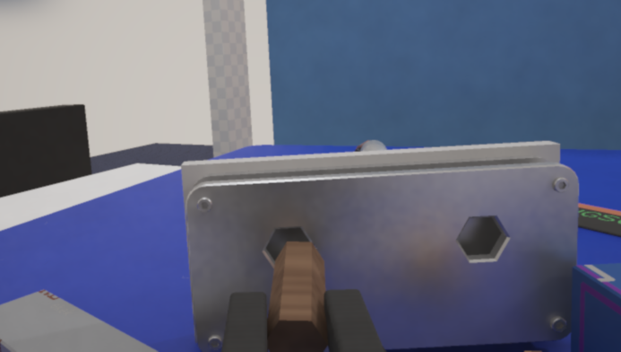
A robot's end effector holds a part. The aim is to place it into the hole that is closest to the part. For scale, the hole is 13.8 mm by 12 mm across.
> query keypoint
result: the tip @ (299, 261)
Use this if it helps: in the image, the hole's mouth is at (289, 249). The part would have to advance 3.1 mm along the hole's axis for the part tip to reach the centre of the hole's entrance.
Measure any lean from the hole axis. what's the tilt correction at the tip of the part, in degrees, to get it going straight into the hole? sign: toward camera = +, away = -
-8°

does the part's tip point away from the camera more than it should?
no

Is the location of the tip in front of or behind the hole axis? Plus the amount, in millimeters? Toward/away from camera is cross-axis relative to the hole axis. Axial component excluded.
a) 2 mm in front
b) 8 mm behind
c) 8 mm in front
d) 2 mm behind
d

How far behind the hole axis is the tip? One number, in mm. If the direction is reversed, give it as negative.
2

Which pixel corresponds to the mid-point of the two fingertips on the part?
(295, 312)

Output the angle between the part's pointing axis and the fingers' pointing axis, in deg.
10

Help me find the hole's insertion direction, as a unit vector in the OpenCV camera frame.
[0.00, -0.13, 0.99]

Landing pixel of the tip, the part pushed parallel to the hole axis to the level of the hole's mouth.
(299, 256)

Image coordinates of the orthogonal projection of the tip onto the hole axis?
(289, 253)
